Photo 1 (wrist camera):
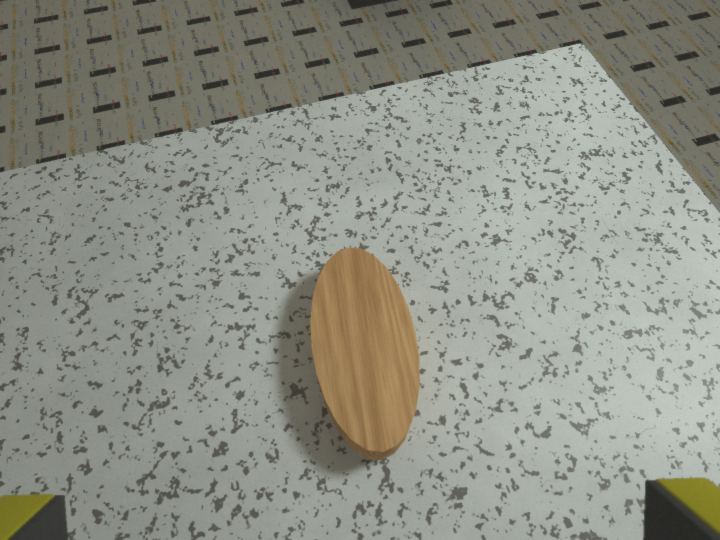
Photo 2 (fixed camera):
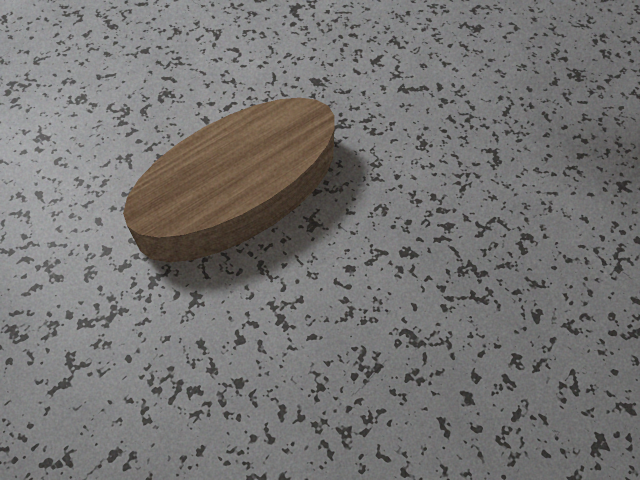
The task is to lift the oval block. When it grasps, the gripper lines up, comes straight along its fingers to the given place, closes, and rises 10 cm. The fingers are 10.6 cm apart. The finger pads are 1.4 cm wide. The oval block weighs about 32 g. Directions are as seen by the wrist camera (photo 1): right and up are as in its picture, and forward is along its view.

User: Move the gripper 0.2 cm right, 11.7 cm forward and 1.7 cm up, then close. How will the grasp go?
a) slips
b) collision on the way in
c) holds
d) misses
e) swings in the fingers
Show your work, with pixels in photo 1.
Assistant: Open fingertips: (234, 345) and (492, 340)
Their height above the table: 1.9 cm
Way in: clear.
The fingers overlap it by 0.3 cm from their tips.
Width at the pads: 4.2 cm
Once gripped, the pads press on it about 10° from head-on.
Weight: about 32 g
Center of mass: (363, 346)
The pads can hold that.
Answer: c
